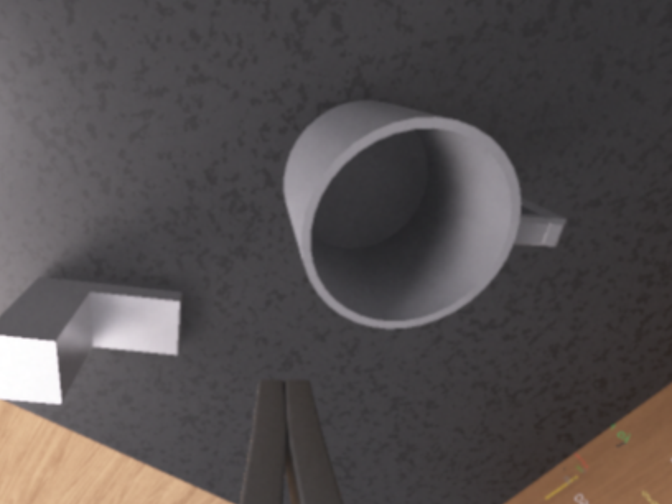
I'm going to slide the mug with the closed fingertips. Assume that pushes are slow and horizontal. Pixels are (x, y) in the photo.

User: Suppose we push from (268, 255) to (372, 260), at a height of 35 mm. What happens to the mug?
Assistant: It slides, and turns counterclockwise by about 35° (seen from above).
